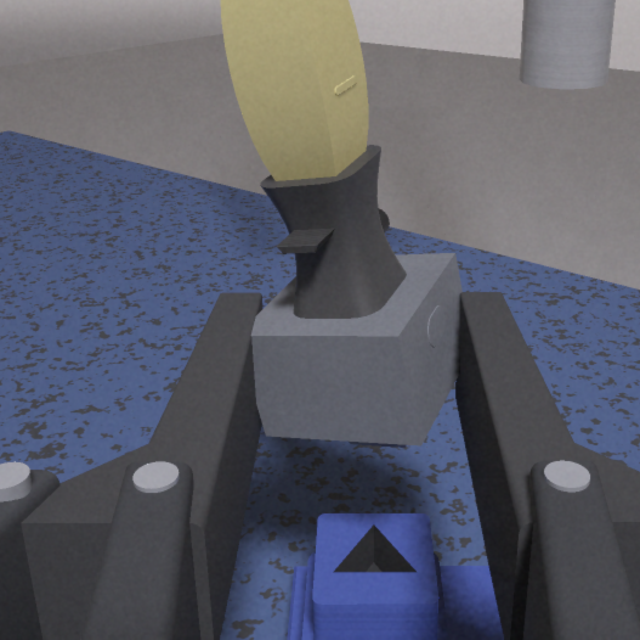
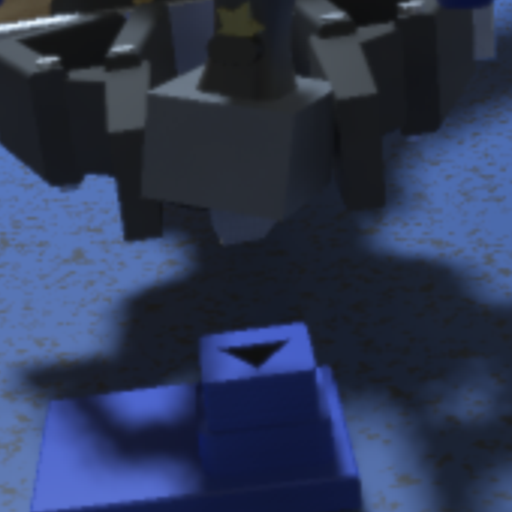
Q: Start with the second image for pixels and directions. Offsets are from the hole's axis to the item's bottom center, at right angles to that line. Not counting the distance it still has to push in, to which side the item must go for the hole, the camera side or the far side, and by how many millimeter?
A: To the far side, 2 mm.
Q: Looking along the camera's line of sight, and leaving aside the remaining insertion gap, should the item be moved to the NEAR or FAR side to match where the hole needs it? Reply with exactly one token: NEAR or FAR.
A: FAR
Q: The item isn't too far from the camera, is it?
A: No, it isn't.
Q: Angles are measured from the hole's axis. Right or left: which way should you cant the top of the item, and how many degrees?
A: Left, 11 degrees
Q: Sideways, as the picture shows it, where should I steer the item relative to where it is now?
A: Further right
